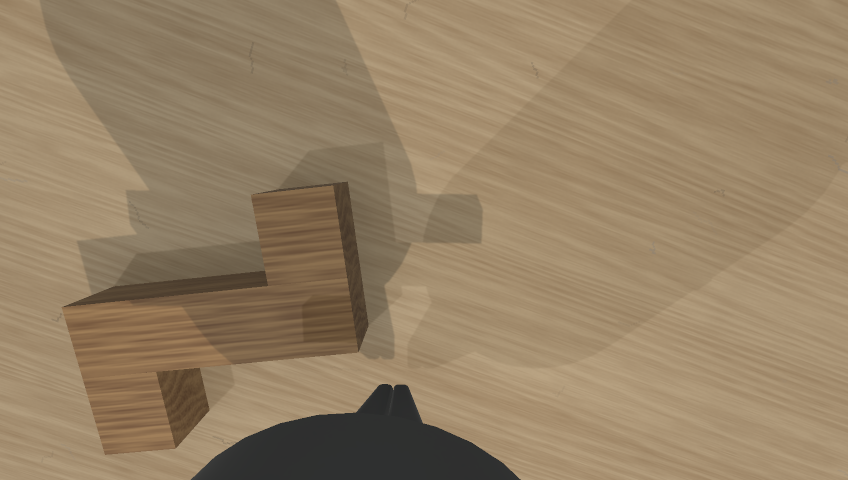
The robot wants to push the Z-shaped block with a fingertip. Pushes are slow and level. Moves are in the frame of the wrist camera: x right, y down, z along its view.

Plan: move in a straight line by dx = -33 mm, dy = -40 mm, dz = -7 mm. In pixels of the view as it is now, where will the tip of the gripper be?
[270, 260]

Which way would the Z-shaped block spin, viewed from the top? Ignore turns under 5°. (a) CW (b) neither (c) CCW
c

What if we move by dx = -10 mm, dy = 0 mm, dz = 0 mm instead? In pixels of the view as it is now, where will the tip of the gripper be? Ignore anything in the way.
[358, 397]

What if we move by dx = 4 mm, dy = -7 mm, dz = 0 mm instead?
[407, 375]

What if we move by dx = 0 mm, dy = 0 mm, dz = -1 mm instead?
[393, 398]

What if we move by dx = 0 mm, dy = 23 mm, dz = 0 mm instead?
[393, 477]

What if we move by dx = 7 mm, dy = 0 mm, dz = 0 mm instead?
[418, 397]
